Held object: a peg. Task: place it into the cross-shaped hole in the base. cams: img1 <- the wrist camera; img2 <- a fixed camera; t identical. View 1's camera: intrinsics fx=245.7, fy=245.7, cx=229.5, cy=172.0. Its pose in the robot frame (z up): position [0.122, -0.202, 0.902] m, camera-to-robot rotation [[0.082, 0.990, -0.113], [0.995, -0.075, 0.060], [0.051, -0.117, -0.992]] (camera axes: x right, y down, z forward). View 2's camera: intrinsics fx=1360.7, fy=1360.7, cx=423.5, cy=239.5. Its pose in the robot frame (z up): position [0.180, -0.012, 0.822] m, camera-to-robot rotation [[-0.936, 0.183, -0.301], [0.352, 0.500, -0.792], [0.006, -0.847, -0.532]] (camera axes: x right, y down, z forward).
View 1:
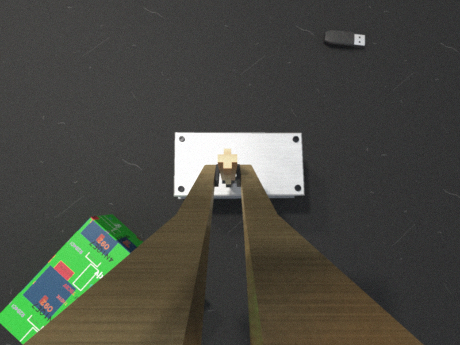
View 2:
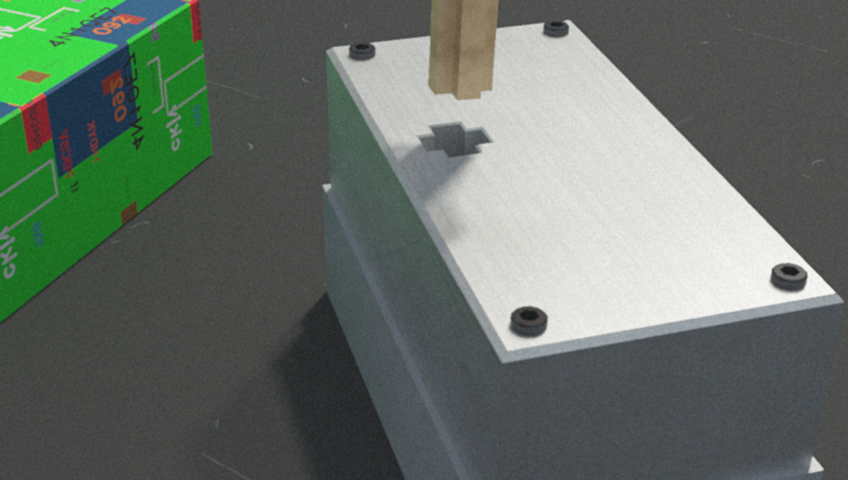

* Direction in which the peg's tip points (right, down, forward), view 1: [0.00, 0.17, 0.99]
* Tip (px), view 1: (228, 177)
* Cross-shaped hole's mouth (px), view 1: (229, 180)
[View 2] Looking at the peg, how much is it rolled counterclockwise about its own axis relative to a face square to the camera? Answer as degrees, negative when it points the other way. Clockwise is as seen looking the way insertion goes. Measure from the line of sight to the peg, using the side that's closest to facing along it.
18
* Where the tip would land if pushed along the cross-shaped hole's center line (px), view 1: (227, 178)
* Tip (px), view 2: (460, 88)
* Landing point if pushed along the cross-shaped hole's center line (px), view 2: (458, 134)
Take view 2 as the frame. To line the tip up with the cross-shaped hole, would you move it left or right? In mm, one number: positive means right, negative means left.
-0.7
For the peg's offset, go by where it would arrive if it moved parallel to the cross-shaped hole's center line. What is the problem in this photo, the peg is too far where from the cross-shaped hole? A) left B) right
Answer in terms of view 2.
B
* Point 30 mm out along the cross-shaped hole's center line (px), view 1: (231, 175)
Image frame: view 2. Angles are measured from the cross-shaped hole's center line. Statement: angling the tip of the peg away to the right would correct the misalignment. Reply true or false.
true
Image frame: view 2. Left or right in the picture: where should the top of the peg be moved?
Left
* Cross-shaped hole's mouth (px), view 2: (454, 138)
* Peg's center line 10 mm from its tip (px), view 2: (463, 28)
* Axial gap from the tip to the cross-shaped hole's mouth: 8.3 mm
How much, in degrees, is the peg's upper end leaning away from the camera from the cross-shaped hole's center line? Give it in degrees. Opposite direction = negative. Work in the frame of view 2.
4
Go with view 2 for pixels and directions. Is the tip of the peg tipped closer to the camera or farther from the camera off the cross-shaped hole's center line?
Closer
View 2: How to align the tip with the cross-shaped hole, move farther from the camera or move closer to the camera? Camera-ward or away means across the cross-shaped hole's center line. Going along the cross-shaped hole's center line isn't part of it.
Closer
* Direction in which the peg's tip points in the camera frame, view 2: [-0.04, 0.88, 0.48]
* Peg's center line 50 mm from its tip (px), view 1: (227, 163)
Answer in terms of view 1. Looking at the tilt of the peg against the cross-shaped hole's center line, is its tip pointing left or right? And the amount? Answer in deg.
Right, 3°
